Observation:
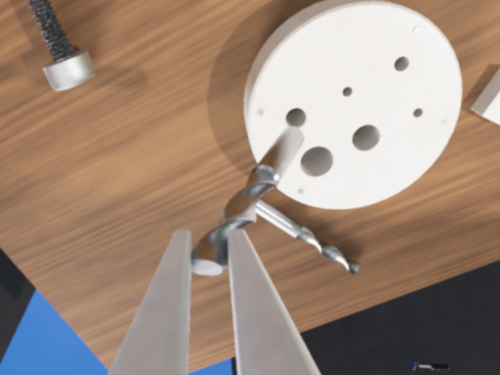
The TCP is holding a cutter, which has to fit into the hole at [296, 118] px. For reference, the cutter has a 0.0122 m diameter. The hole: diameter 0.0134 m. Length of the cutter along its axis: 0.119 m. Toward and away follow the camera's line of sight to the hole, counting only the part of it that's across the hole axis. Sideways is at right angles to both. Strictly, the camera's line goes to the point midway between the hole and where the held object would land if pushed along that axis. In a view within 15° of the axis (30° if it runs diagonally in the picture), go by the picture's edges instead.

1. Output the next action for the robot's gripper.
Swing the cutter's back end 19° right and 12° farther from the camera, pivoting on its leading end. Shift the cutter 6.3 mm right and 19.0 mm farther from the camera. Then guide it straight in.
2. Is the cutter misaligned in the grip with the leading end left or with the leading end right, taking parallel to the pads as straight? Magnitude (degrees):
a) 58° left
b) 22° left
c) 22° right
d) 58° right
c
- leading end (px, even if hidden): [292, 137]
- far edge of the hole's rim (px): [300, 126]
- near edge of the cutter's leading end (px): [289, 128]
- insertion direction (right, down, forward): [-0.01, -0.51, 0.86]
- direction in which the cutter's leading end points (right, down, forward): [0.37, -0.47, 0.80]
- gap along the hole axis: 70.3 mm
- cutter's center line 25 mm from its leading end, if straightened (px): [301, 157]
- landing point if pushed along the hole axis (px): [274, 97]
